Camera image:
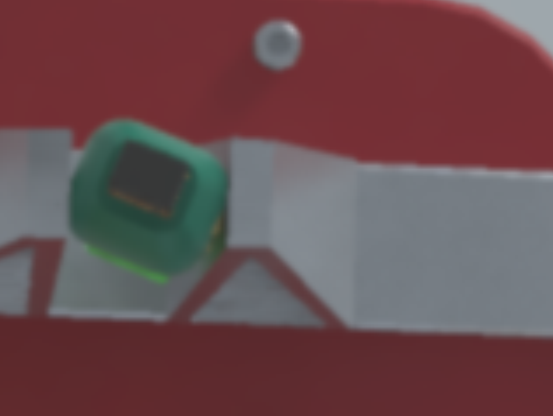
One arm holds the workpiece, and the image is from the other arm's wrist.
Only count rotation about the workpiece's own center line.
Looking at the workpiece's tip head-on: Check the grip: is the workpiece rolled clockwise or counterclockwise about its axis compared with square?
clockwise
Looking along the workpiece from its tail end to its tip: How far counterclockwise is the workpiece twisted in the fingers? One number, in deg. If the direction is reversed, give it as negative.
20.7
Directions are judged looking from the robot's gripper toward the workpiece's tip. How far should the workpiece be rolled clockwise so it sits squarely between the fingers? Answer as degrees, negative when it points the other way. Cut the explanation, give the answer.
20.7
